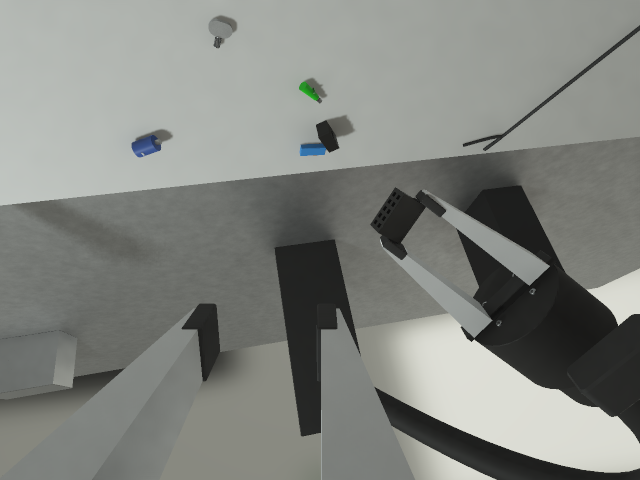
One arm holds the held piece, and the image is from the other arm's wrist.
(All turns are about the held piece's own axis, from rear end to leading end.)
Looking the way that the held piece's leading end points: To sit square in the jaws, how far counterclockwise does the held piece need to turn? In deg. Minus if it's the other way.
5
